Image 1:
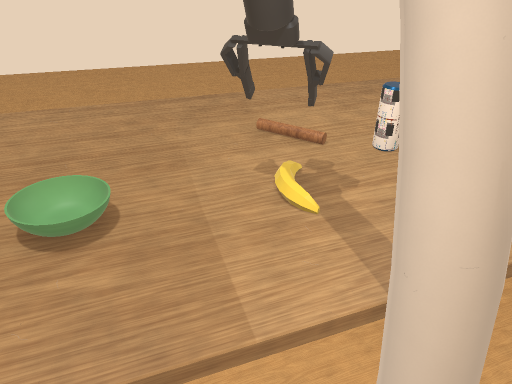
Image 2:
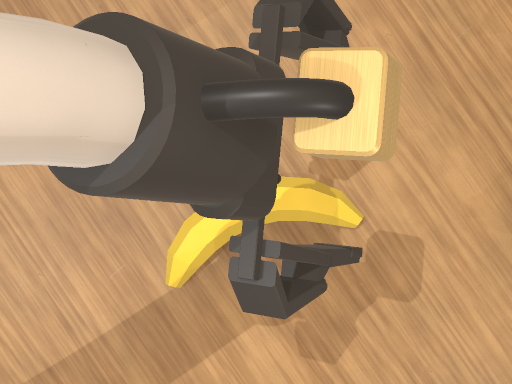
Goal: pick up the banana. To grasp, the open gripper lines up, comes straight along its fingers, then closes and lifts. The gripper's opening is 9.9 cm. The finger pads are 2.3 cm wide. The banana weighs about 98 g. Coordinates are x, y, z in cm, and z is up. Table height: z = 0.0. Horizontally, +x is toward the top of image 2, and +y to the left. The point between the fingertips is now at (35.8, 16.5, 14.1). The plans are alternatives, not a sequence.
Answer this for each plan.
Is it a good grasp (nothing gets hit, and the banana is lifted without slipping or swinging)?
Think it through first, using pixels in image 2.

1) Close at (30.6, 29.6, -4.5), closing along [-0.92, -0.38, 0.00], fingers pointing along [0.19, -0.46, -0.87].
Open fingertips: (147, 182) and (191, 290)
Their height above the table: -4.5 cm
Way in: a finger hits the table at (93, 199).
Answer: No.

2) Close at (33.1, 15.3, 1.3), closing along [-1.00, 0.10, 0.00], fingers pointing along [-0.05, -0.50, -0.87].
Open fingertips: (339, 271) and (351, 144)
Their height above the table: 1.3 cm
Way in: clear.
The fingers overlap it by 2.2 cm from their tips.
Width at the pads: 2.9 cm
Once gripped, the pads press on it about 15° from head-on.
Weight: about 98 g
Center of mass: (253, 216)
The pads can hold that.
Answer: Yes.

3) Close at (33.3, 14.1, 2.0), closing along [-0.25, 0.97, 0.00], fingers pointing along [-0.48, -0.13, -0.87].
Open fingertips: (300, 221) and (424, 188)
Their height above the table: 2.0 cm
Way in: a finger hits the banana at (287, 198).
Answer: No.

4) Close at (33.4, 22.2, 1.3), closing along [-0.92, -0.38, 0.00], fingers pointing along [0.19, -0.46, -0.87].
Open fingertips: (232, 144) and (280, 262)
Their height above the table: 1.3 cm
Way in: clear.
The fingers overlap it by 2.6 cm from their tips.
Width at the pads: 3.5 cm
Once gripped, the pads press on it about 10° from head-on.
Weight: about 98 g
Center of mass: (253, 216)
The pads can hold that.
Answer: Yes.

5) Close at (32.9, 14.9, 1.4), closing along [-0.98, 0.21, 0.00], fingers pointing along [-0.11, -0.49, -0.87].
Open fingertips: (337, 273) and (364, 148)
Their height above the table: 1.4 cm
Way in: clear.
The fingers overlap it by 2.0 cm from their tips.
Width at the pads: 2.7 cm
Once gripped, the pads press on it about 10° from head-on.
Weight: about 98 g
Center of mass: (253, 216)
The pads can hold that.
Answer: Yes.

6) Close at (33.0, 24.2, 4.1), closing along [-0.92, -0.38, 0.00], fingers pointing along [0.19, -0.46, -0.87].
Open fingertips: (204, 147) and (255, 271)
Their height above the table: 4.1 cm
Way in: clear.
Between the pads: nothing. They close 0.7 cm short of it.
Answer: No.
